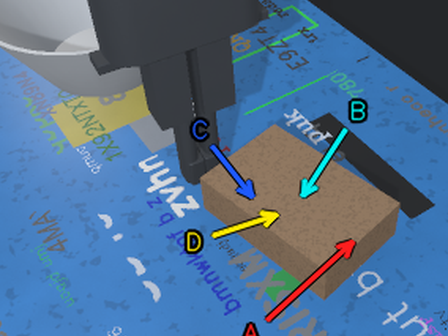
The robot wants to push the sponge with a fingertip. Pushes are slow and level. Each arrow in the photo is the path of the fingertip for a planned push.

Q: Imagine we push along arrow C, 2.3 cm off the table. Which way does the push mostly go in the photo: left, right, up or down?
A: down

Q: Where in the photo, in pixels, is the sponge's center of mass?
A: [297, 205]

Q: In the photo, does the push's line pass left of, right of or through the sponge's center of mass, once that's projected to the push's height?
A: Left of it

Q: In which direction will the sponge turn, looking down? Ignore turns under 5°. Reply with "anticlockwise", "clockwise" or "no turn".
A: anticlockwise
